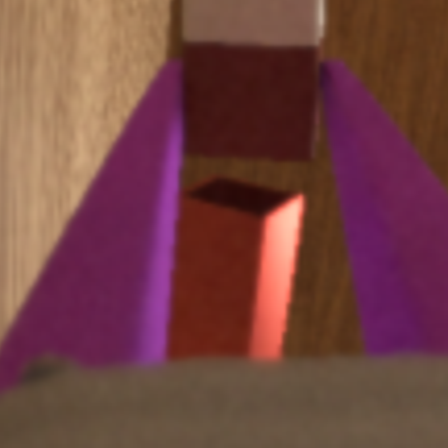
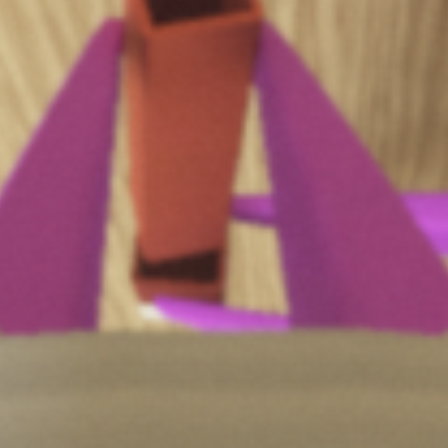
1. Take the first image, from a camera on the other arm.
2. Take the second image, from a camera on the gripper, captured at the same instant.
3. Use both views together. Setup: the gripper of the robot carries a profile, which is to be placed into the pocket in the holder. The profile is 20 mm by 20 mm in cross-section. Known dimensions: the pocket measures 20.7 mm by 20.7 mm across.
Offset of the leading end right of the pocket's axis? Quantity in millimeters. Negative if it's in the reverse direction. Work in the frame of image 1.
-2.6
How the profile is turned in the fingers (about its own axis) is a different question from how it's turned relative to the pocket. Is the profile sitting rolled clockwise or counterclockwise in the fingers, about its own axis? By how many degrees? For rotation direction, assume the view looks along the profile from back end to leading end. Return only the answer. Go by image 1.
Counterclockwise, 13.1°
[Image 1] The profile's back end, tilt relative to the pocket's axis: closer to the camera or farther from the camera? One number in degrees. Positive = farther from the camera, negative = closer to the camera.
-3.6
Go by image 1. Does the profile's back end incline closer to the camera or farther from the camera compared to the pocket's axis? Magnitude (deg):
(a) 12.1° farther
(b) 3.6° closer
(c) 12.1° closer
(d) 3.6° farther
b
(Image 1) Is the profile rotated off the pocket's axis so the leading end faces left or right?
Right
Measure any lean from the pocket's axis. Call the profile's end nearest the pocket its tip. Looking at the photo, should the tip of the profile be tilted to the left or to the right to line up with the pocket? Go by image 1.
To the left.
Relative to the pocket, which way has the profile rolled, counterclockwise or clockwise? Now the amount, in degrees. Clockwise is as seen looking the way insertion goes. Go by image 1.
Counterclockwise, 18.5°
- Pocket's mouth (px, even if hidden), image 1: x=253, y=139
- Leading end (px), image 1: x=238, y=195
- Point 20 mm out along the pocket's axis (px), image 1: x=250, y=235
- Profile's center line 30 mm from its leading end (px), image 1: x=222, y=332
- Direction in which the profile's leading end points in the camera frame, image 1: [0.11, -0.98, -0.13]
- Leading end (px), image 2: x=176, y=217
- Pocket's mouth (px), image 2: x=180, y=243
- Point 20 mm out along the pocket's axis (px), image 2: x=176, y=216
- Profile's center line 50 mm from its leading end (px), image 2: x=183, y=114
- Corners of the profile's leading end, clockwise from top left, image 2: x=128, y=188, x=207, y=174, x=226, y=246, x=144, y=262
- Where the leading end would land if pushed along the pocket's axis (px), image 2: x=179, y=233
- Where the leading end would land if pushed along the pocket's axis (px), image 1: x=240, y=137
